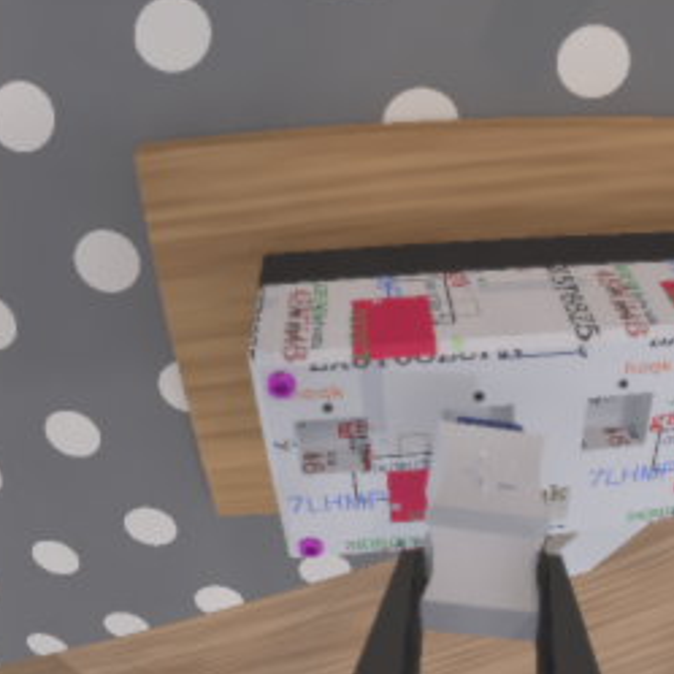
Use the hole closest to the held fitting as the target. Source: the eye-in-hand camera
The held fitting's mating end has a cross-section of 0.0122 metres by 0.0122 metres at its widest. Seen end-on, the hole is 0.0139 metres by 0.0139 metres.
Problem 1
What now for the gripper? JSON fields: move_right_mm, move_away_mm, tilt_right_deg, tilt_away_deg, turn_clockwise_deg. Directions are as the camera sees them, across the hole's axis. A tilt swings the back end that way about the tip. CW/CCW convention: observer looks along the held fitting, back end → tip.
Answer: {"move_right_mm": -1.0, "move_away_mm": 5.2, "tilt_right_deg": 10, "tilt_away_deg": -1, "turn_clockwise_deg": -9}
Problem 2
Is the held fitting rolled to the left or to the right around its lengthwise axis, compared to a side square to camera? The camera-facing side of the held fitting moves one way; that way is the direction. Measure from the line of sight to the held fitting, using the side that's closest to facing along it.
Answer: Right
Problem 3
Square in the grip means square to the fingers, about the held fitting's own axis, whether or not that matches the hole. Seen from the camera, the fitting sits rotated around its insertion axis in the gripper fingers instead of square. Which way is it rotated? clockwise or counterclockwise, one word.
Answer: clockwise
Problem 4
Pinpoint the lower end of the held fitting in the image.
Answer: (484, 440)
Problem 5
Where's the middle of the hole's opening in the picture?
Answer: (478, 435)
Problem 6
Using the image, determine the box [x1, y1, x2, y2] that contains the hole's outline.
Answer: [442, 404, 514, 464]
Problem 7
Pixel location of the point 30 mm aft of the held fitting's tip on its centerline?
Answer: (481, 573)
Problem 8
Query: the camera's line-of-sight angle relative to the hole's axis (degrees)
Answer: 41°
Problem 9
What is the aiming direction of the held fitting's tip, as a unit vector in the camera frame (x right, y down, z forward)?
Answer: [0.03, -0.60, 0.80]
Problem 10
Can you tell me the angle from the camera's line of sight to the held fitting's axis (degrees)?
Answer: 44°
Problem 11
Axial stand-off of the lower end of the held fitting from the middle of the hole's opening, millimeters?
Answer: 7.5 mm
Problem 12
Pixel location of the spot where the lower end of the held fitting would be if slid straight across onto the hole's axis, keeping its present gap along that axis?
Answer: (484, 461)
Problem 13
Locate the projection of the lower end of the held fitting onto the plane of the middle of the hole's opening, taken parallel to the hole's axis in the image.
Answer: (478, 414)
